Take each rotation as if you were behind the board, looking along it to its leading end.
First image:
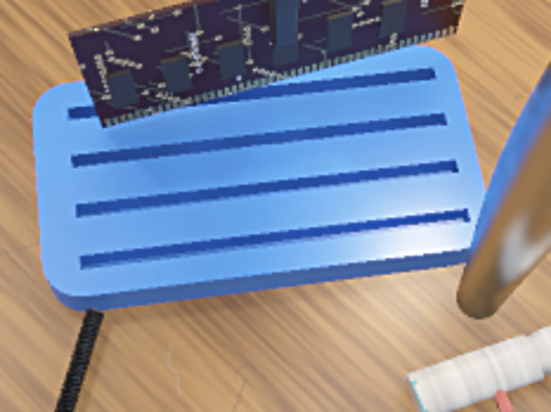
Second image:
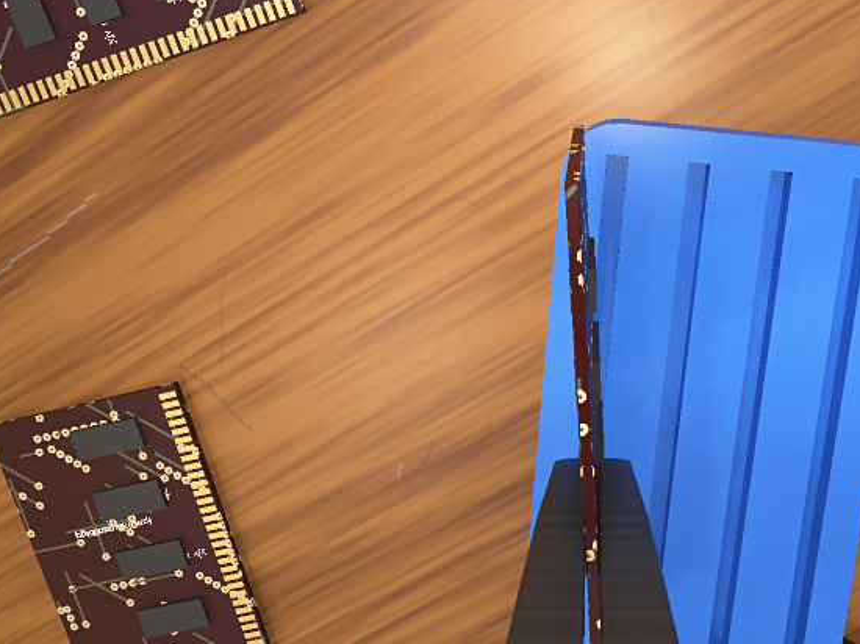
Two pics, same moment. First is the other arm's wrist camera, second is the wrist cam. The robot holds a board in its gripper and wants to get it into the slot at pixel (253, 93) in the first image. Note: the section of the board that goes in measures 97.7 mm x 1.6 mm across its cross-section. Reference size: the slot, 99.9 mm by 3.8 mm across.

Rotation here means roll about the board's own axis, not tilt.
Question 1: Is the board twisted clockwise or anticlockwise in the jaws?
Anticlockwise
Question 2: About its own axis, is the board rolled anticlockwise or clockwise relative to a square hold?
Anticlockwise
